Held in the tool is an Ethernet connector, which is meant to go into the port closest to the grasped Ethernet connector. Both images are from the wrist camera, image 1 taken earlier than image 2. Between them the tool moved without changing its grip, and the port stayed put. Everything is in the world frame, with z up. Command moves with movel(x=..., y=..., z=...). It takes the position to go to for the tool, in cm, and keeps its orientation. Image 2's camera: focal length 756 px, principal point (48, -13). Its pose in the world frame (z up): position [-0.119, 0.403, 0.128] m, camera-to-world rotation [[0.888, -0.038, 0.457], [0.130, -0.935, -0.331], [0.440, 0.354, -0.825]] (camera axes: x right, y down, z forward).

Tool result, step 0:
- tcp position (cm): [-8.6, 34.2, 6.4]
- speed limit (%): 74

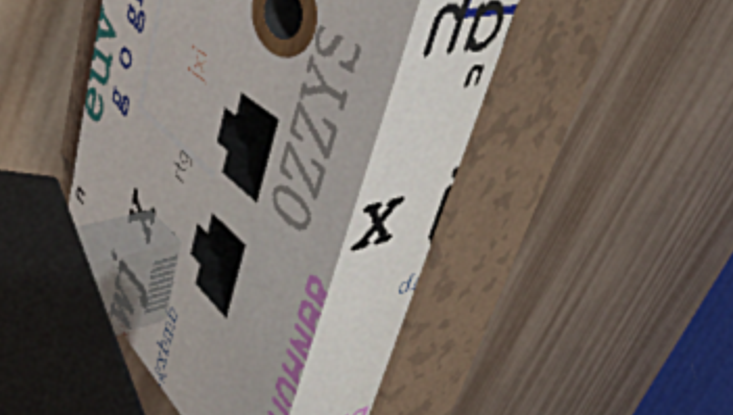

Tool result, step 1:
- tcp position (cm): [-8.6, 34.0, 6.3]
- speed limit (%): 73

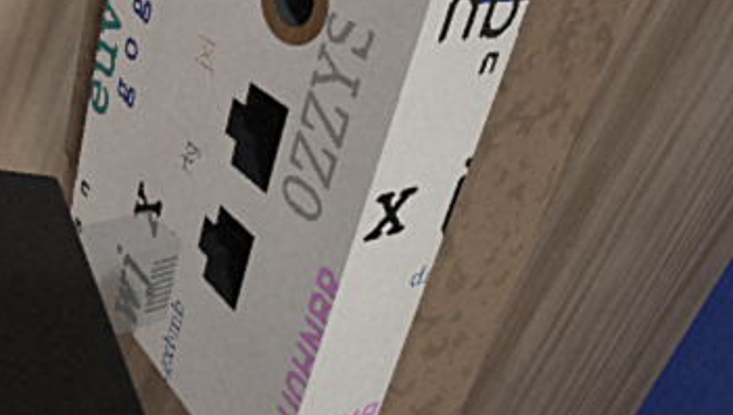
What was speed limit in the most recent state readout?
73%
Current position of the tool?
[-8.6, 34.0, 6.3]
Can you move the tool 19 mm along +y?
movel(x=-8.6, y=35.9, z=6.3)
